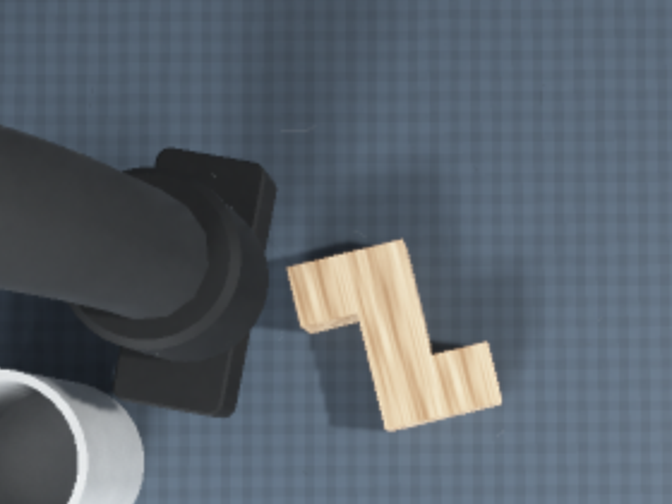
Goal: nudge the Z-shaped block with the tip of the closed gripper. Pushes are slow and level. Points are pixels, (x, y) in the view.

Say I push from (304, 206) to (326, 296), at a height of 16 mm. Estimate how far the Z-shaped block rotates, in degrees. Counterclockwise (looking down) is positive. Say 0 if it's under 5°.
15
